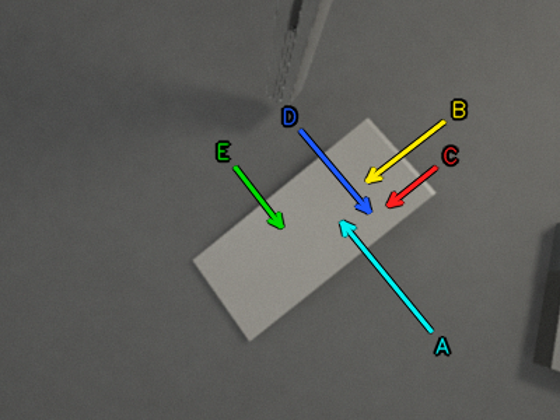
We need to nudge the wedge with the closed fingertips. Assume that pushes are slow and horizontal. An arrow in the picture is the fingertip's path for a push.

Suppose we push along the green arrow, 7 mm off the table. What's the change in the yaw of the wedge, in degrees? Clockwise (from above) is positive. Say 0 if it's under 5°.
-20
